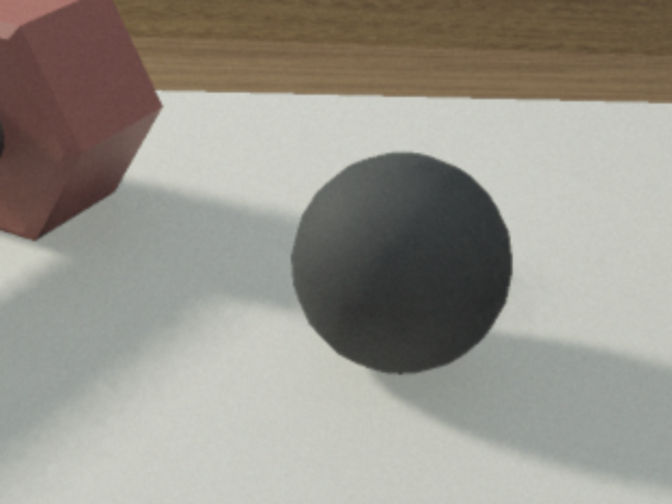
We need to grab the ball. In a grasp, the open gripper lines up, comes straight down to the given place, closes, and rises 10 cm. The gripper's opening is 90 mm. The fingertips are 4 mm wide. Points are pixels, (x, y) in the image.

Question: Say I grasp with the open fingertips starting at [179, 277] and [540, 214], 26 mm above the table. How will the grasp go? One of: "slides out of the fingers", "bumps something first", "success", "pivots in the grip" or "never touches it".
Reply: success
